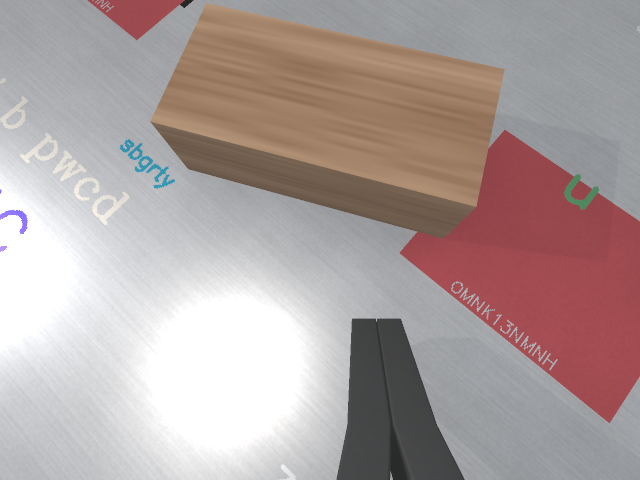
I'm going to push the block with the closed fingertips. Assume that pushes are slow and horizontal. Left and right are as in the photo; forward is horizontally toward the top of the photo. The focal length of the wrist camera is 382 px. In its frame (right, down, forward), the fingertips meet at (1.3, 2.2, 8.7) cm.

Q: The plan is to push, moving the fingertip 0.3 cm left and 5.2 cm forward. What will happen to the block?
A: It slides, and turns counterclockwise by about 25° (seen from above).

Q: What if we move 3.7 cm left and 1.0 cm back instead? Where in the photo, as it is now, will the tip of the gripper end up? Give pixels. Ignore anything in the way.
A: (210, 384)

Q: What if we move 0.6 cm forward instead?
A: (373, 309)

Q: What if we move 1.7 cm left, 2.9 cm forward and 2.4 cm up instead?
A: (294, 177)

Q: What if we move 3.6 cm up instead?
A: (403, 330)

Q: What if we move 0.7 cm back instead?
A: (376, 368)
